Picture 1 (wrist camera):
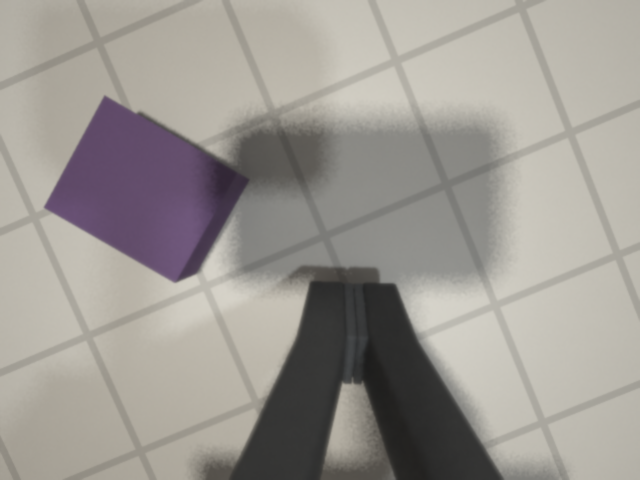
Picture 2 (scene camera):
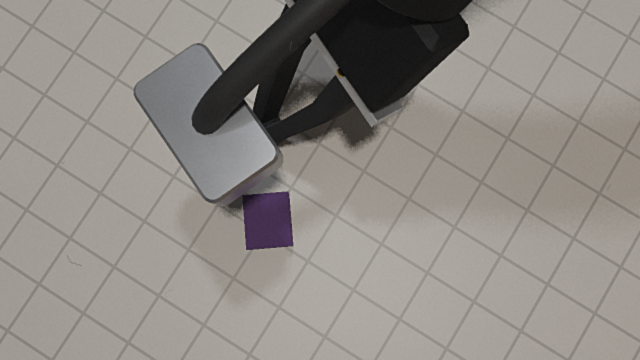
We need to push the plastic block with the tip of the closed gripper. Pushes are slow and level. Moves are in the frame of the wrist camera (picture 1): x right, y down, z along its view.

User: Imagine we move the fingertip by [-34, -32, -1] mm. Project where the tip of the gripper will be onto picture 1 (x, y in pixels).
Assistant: [214, 175]

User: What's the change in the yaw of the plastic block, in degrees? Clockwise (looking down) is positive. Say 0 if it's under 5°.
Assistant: -25
